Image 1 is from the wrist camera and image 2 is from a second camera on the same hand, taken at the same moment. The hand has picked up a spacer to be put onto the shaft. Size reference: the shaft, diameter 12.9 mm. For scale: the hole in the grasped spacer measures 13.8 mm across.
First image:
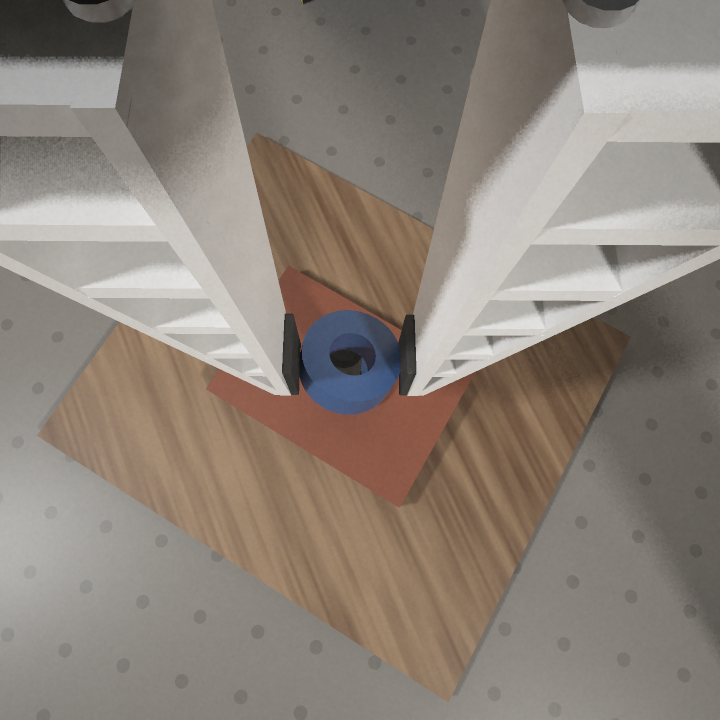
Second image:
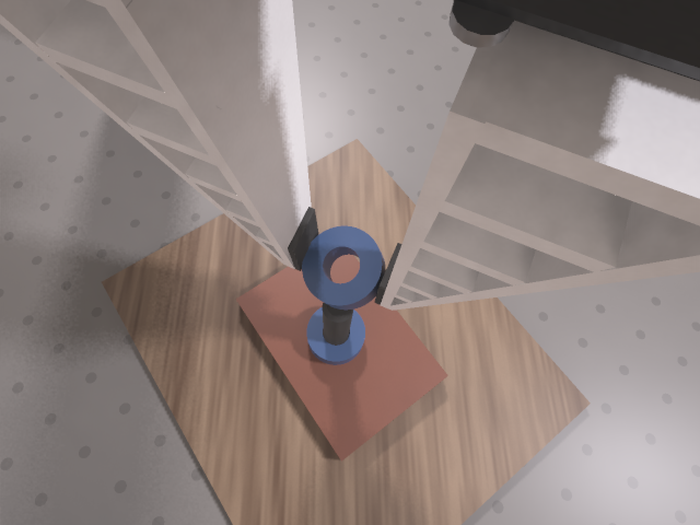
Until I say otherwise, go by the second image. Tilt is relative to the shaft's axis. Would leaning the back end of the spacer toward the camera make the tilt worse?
Yes
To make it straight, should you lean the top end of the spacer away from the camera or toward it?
away
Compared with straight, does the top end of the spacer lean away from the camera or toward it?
toward
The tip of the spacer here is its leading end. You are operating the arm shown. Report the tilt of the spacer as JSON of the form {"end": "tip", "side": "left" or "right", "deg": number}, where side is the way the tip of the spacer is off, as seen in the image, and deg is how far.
{"end": "tip", "side": "right", "deg": 14}
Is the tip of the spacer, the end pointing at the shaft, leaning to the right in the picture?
Yes
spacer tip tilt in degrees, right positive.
14
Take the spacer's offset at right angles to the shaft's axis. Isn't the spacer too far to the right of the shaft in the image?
Yes
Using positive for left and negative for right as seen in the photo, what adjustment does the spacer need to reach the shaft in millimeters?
+2 mm
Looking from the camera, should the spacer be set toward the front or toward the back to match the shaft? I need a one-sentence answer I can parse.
It should be set toward the front.
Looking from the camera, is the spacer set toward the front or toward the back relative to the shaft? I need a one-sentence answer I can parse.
It is set toward the back.
